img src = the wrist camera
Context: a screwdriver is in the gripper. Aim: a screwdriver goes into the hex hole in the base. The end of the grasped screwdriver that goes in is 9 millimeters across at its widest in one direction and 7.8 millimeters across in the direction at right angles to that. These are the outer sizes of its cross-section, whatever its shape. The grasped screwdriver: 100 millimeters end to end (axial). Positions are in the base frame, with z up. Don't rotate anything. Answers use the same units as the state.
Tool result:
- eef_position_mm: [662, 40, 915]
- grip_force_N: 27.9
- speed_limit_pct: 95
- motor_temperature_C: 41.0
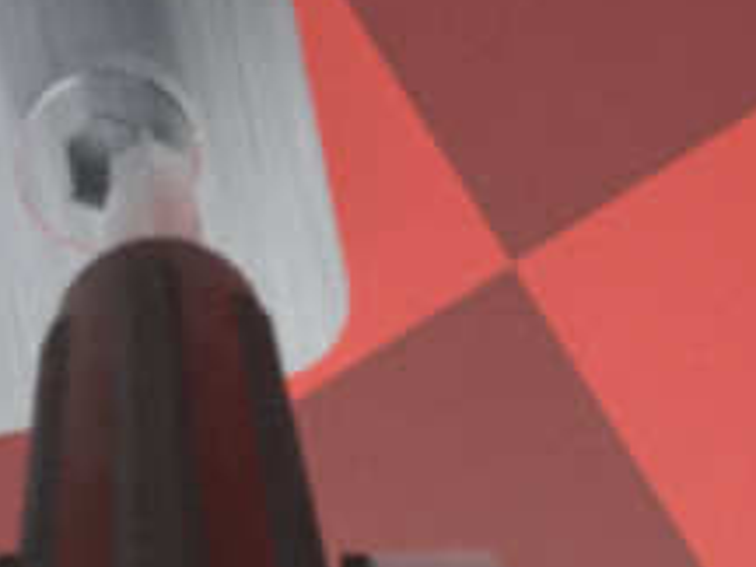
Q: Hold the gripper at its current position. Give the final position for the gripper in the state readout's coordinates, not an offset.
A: [662, 40, 915]
